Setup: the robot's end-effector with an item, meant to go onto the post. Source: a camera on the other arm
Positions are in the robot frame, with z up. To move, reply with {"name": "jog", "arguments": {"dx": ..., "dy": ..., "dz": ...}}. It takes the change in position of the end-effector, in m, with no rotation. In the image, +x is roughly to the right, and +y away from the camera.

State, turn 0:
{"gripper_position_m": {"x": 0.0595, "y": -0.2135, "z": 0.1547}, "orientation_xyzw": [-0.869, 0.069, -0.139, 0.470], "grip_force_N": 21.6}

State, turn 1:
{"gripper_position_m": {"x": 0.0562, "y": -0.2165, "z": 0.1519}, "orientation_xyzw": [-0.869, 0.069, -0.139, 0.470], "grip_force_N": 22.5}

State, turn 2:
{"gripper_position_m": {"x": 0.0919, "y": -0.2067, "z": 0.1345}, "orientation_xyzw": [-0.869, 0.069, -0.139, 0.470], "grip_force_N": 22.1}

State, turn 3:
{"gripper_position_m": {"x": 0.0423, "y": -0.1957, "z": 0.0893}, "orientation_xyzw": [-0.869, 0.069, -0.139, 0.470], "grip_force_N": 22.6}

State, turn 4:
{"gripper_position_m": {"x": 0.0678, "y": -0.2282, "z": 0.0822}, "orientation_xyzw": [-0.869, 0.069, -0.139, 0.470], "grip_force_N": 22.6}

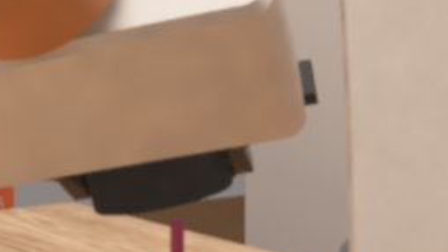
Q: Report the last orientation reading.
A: [-0.869, 0.069, -0.139, 0.470]
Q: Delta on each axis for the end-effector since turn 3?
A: {"x": 0.0255, "y": -0.0325, "z": -0.0071}
